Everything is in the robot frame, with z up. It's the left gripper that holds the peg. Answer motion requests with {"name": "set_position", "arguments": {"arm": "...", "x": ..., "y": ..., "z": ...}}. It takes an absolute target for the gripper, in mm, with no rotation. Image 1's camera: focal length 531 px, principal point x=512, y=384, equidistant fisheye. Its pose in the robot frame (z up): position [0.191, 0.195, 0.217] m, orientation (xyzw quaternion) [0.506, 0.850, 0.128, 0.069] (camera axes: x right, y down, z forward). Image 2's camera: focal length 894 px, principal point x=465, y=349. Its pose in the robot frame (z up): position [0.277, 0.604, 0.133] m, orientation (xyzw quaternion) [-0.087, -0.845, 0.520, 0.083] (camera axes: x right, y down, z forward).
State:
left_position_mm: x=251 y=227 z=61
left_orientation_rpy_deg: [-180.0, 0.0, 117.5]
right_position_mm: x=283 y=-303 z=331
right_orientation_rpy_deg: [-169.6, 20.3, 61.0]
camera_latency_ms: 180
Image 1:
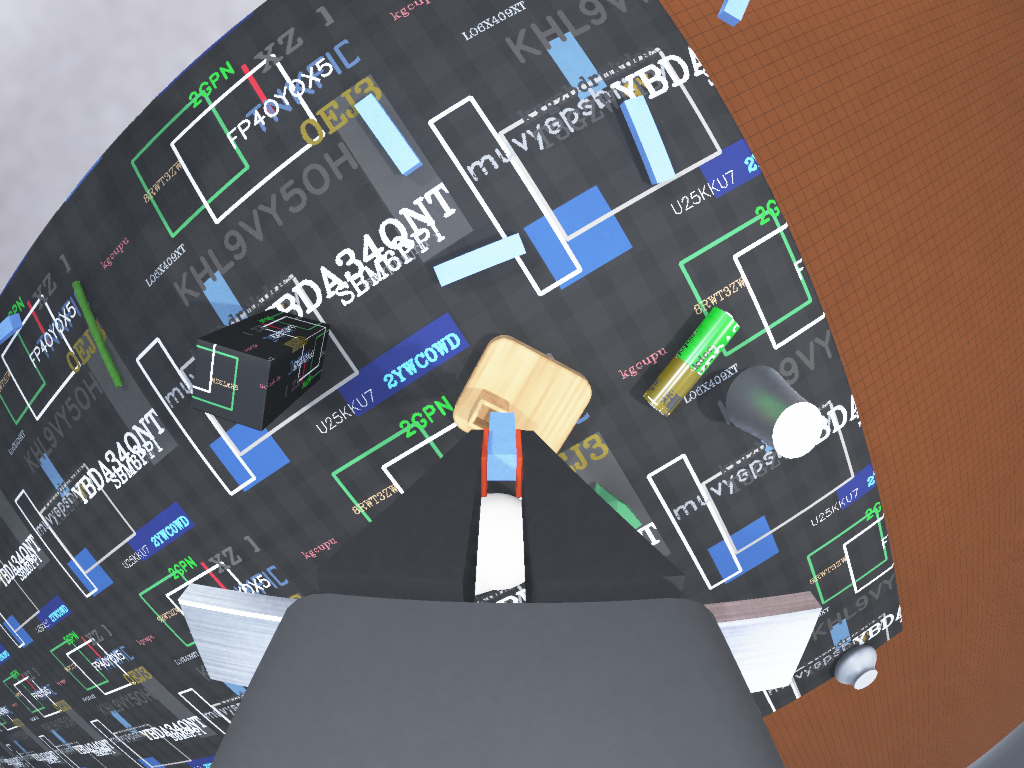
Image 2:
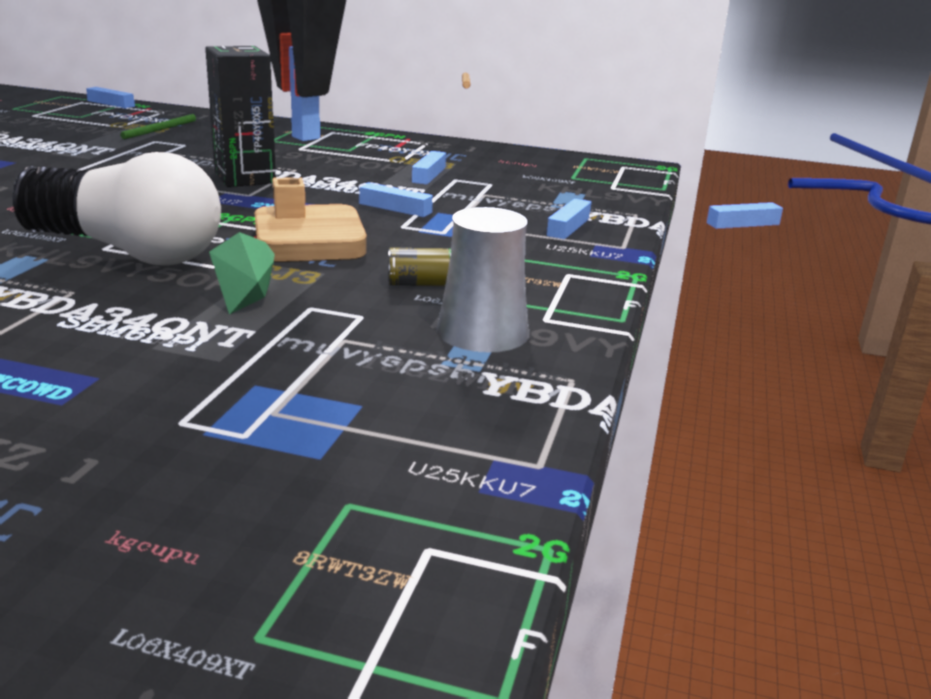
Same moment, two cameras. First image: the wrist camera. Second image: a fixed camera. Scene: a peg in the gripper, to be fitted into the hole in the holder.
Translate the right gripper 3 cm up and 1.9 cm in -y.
{"name": "set_position", "arguments": {"arm": "right", "x": 283, "y": -322, "z": 361}}
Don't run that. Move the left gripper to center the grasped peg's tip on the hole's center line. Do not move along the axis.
{"name": "set_position", "arguments": {"arm": "left", "x": 259, "y": 225, "z": 61}}
